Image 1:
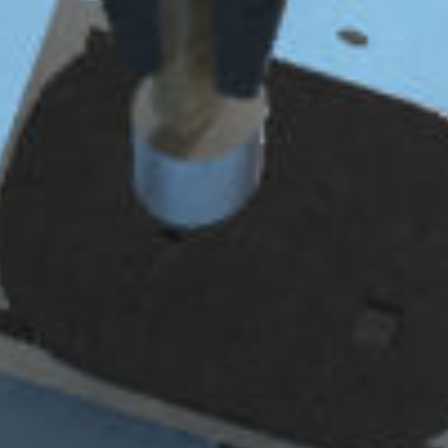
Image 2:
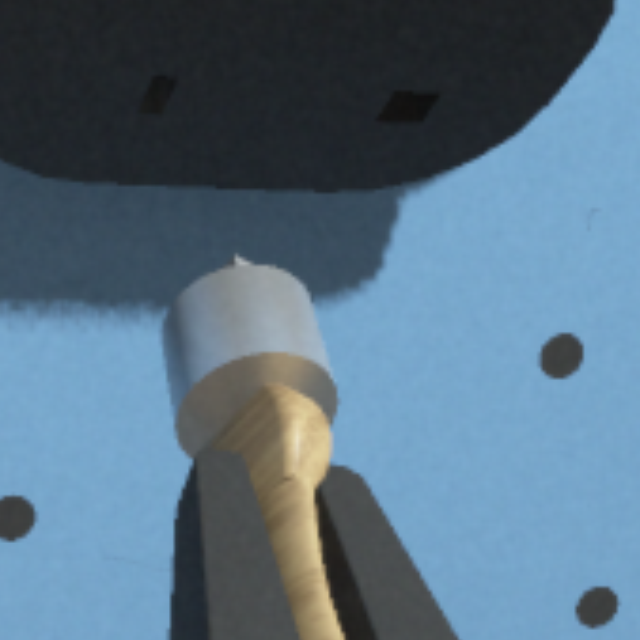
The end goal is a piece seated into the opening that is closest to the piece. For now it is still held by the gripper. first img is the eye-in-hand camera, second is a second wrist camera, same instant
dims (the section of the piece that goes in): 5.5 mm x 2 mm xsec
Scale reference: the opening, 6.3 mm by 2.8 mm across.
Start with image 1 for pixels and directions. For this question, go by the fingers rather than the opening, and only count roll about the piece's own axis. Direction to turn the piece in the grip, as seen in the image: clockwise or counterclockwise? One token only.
counterclockwise

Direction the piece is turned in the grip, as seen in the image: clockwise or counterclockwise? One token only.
clockwise

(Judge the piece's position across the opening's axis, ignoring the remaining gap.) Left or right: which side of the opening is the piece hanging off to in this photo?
right

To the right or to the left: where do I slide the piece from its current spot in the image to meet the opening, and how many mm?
To the left, 3 mm

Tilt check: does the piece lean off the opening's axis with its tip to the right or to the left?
Right

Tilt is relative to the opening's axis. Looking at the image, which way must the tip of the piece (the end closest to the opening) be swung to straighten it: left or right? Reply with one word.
left

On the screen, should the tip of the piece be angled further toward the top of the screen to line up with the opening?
Yes

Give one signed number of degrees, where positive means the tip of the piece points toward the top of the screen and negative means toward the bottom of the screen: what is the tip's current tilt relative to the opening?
-21

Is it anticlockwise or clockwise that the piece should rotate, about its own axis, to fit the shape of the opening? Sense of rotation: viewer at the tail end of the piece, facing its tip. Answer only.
Anticlockwise
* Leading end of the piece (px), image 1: [196, 207]
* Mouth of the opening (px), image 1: [163, 255]
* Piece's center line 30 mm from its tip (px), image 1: [201, 36]
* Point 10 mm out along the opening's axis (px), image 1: [166, 238]
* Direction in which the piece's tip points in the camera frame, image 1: [-0.03, 0.61, 0.80]
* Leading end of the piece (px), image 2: [225, 277]
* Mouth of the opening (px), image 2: [157, 95]
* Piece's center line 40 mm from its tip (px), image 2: [300, 615]
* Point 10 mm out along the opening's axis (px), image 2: [172, 173]
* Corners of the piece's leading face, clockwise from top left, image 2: [234, 253], [251, 262], [216, 300], [199, 292]
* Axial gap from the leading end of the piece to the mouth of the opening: 23 mm
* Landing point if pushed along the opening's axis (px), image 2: [186, 87]
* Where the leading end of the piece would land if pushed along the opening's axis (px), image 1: [187, 249]
